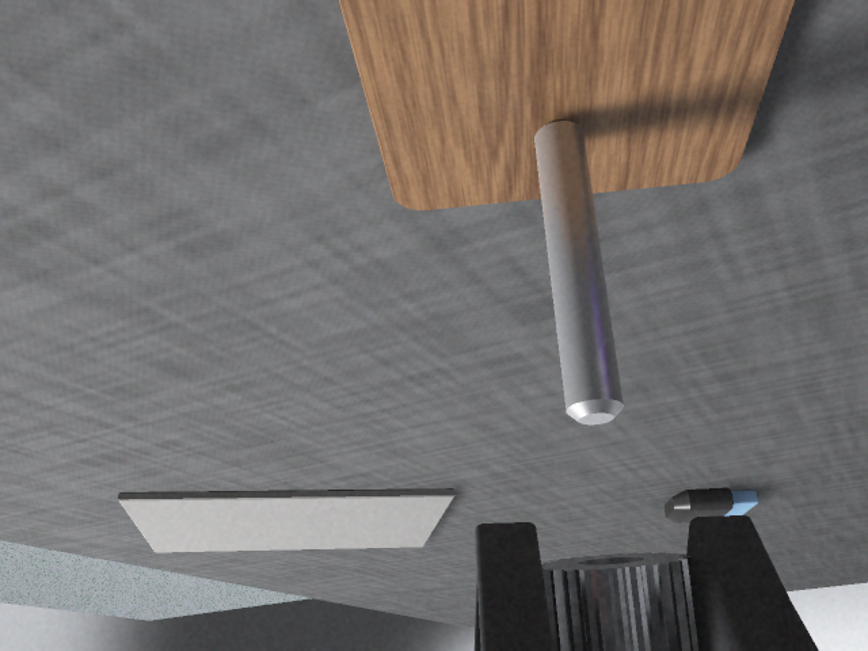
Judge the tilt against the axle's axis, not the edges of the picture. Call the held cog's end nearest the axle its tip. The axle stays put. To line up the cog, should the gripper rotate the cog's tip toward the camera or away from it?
Rotate the tip 15° away from the camera.
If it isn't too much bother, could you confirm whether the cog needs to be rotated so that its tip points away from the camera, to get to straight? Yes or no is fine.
Yes
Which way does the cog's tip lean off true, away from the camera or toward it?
Toward
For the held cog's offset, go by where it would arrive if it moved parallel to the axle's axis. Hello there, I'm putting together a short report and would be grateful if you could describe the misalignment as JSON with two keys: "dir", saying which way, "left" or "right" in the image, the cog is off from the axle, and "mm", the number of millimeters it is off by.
{"dir": "left", "mm": 0.6}
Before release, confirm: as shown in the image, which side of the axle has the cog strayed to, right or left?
Left
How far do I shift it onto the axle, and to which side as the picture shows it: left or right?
0.6 mm to the right
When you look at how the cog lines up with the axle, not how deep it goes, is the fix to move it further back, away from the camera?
No
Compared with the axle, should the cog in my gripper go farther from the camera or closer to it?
It should go closer to the camera.
